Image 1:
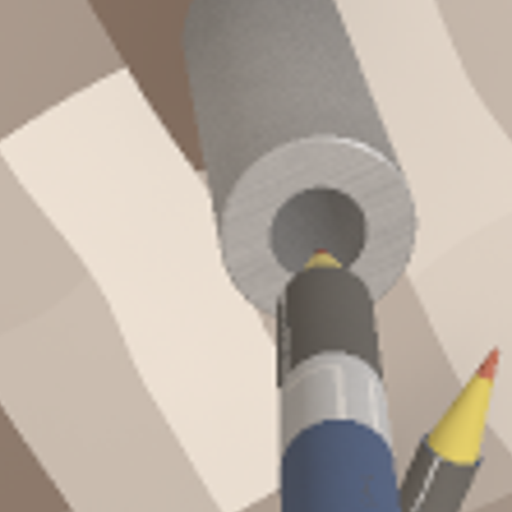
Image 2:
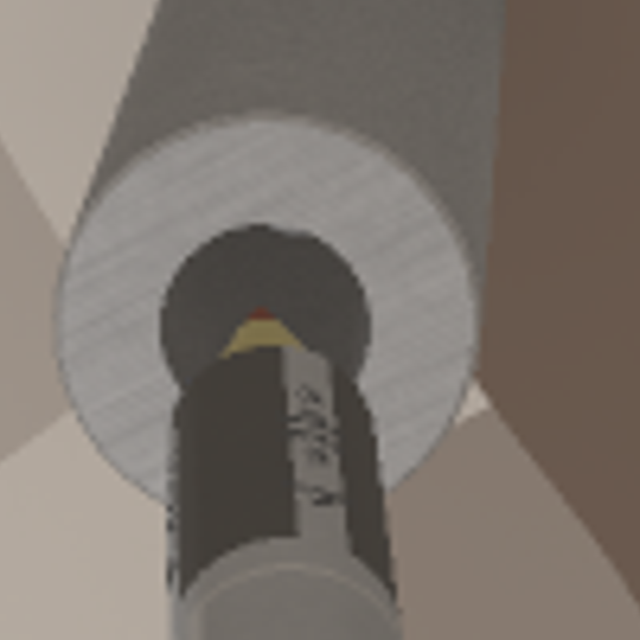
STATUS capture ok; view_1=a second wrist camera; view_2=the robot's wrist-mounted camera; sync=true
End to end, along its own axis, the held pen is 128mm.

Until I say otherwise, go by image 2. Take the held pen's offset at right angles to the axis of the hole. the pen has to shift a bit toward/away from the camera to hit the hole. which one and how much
away, 1.2 mm
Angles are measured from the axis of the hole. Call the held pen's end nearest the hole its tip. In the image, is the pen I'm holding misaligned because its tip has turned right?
No
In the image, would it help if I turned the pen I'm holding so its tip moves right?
Yes
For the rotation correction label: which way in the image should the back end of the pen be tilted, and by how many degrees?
Left, 6°
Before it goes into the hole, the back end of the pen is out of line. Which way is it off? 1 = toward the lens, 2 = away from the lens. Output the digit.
2
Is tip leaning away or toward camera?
toward
